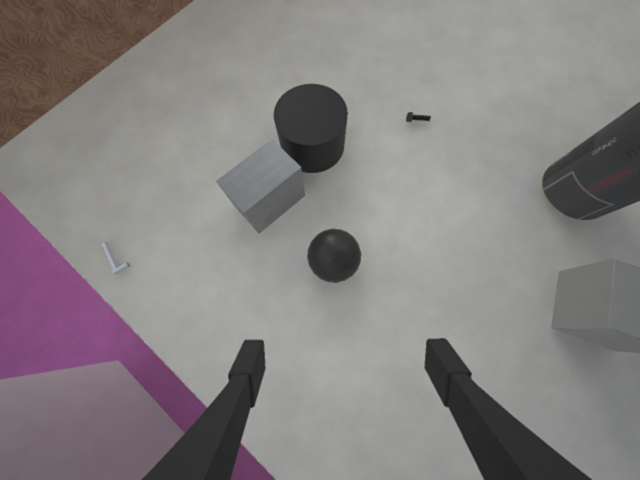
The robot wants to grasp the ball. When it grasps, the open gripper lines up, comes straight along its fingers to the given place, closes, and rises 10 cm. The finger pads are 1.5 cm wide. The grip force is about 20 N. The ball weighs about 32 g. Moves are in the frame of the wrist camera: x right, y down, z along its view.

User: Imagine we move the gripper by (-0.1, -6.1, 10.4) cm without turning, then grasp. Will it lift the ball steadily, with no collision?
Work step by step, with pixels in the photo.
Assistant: Open fingertips: (286, 237) and (379, 236)
Their height above the table: 2.4 cm
Way in: clear.
The fingers overlap it by 2.9 cm from their tips.
Width at the pads: 4.3 cm
Once gripped, the pads press on it about 20° from head-on.
Weight: about 32 g
Center of mass: (334, 255)
The pads can hold that.
Answer: Yes
